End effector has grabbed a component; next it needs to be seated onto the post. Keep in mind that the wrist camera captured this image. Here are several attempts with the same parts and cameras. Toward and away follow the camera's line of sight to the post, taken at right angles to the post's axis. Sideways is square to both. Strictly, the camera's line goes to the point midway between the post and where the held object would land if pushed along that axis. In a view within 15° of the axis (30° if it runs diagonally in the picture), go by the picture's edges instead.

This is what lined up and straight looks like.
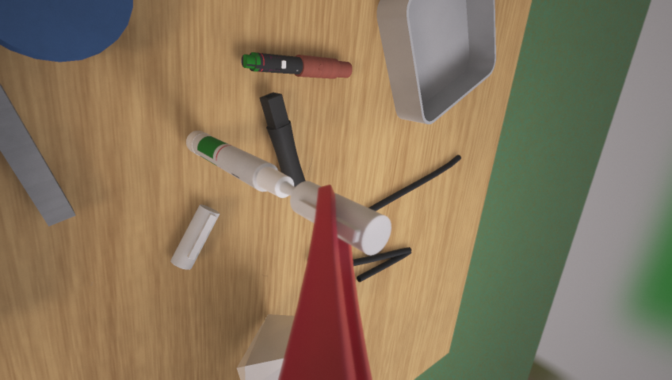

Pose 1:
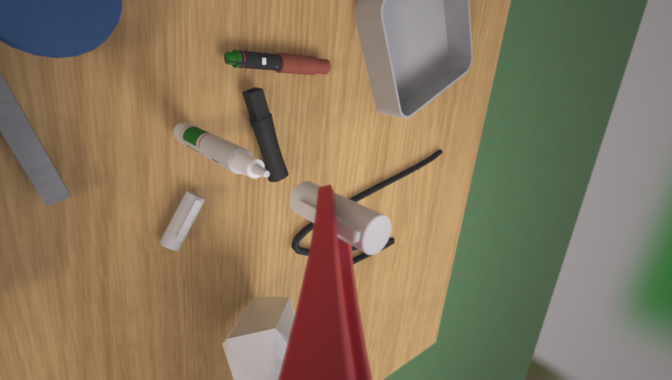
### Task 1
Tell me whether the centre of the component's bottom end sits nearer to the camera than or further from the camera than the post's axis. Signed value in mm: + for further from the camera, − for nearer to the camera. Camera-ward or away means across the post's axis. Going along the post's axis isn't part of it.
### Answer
-0.7

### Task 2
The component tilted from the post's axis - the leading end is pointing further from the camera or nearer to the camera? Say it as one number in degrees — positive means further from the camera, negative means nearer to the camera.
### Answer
0
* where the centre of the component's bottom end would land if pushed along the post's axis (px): (264, 176)
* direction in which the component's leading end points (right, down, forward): [-0.66, -0.29, 0.70]

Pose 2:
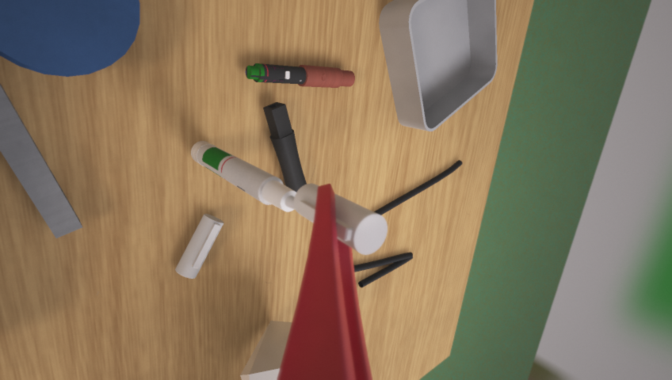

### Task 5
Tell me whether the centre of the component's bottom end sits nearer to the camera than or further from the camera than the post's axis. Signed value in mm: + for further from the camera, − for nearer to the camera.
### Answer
-2.2

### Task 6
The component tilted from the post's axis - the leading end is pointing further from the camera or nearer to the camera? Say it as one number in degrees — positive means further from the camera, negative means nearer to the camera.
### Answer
8
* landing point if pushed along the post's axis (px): (304, 197)
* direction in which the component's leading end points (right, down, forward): [-0.56, -0.25, 0.79]

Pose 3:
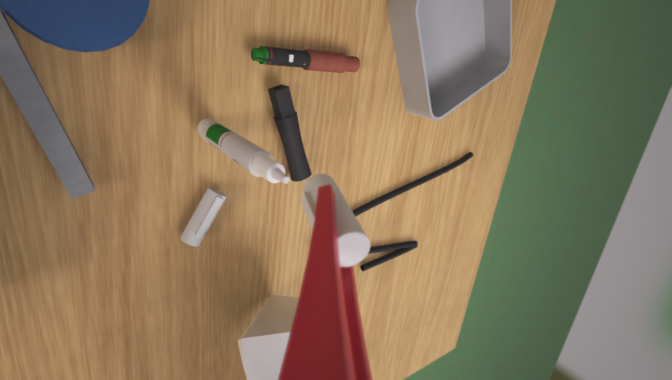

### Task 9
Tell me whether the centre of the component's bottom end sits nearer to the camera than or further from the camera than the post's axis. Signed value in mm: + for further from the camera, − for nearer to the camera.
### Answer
1.7

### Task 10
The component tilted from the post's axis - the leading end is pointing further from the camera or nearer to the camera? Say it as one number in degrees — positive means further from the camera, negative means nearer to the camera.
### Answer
11
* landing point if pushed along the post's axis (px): (294, 173)
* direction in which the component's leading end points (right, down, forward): [-0.28, -0.49, 0.83]

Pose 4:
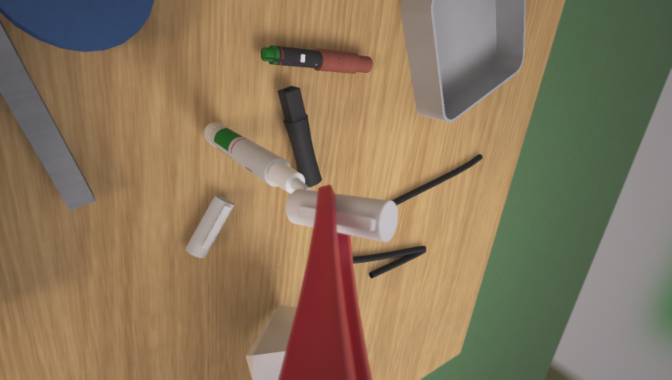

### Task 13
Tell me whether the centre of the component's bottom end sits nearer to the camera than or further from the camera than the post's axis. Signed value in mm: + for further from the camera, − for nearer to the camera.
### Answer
-3.1

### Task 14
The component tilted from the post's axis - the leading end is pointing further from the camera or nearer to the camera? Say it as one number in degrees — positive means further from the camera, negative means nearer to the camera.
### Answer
-8
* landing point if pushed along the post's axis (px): (292, 202)
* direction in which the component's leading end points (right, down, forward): [-0.82, -0.10, 0.57]

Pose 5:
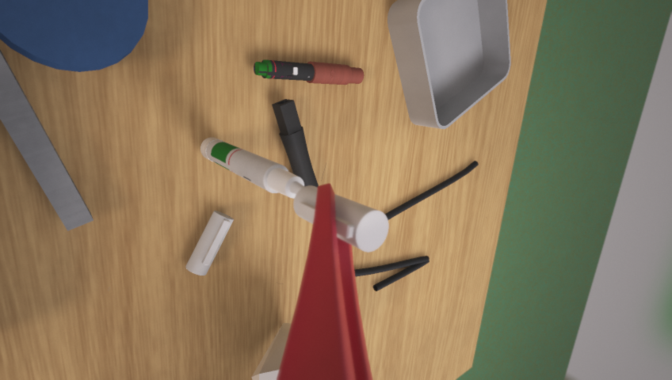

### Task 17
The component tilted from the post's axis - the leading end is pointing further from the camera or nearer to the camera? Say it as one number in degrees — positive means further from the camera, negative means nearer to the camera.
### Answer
5
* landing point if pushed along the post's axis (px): (306, 201)
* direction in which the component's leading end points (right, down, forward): [-0.58, -0.20, 0.79]

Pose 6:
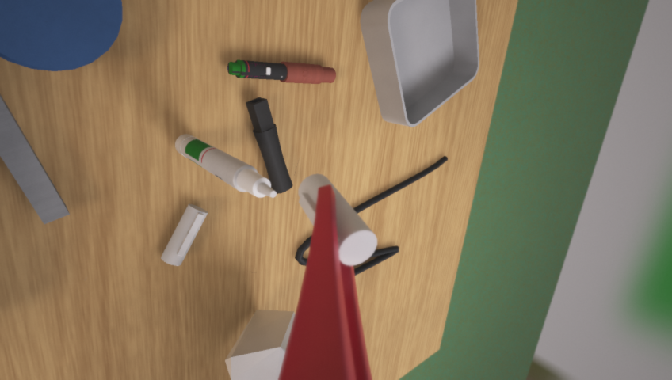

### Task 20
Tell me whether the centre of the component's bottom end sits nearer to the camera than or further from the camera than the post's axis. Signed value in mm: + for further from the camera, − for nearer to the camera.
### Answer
0.8

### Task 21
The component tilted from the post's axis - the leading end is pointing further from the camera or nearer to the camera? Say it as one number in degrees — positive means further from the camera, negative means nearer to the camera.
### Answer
9
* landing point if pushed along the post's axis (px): (285, 175)
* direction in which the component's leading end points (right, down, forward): [-0.40, -0.47, 0.79]

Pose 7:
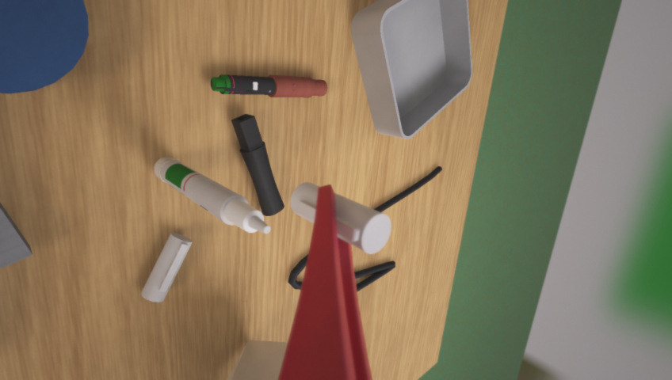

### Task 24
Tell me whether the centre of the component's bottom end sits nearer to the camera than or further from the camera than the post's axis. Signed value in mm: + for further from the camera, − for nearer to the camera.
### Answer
6.0

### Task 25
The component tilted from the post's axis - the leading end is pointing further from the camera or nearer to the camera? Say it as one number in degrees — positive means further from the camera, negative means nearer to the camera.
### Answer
3
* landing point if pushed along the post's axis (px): (298, 196)
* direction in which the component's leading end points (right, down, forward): [-0.65, -0.26, 0.72]
